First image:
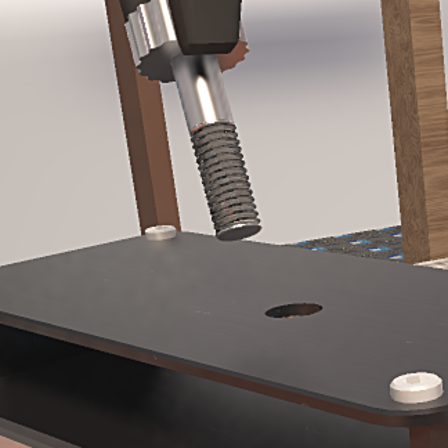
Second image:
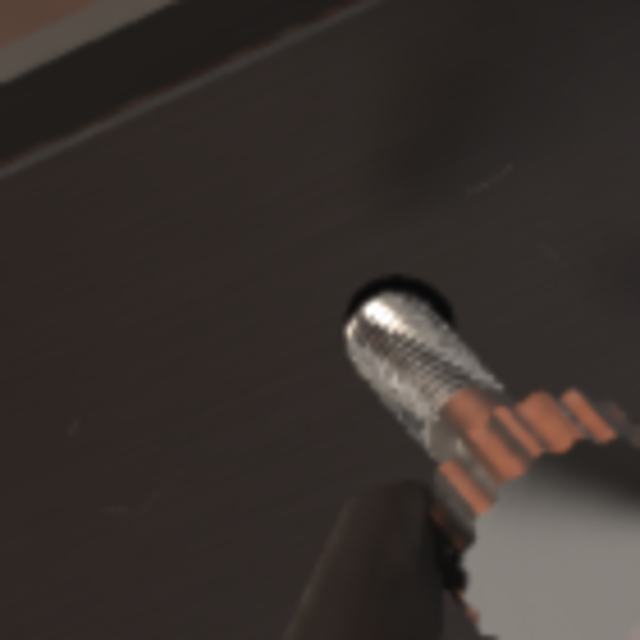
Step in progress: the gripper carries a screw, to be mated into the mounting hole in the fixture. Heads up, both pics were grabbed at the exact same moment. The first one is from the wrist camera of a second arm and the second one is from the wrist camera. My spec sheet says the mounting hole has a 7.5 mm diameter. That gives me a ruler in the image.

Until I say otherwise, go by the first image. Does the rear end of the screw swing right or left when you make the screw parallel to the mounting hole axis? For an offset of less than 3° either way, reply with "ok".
Right
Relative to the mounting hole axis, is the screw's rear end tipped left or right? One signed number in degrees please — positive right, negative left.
-7
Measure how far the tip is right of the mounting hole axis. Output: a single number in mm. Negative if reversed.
-5.5
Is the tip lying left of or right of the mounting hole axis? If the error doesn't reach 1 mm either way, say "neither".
Left
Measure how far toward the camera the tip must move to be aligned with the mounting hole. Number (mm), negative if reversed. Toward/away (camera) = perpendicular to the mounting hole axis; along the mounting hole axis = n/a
-0.5
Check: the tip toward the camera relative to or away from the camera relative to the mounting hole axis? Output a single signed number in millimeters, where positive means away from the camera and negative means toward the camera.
-0.5
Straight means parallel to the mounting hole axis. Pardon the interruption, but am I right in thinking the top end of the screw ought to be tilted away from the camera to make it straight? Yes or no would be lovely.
No
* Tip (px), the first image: (239, 233)
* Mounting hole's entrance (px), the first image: (293, 310)
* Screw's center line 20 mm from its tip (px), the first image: (200, 85)
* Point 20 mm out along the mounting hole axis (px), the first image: (274, 154)
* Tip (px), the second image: (388, 333)
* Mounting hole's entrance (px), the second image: (400, 323)
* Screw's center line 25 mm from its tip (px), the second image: (550, 515)
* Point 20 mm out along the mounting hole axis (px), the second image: (373, 487)
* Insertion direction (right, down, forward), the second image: [-0.01, -0.59, 0.81]
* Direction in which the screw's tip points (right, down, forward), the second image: [-0.45, -0.49, 0.74]
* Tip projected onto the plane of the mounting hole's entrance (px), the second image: (403, 251)
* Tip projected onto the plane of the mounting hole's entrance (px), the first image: (250, 316)
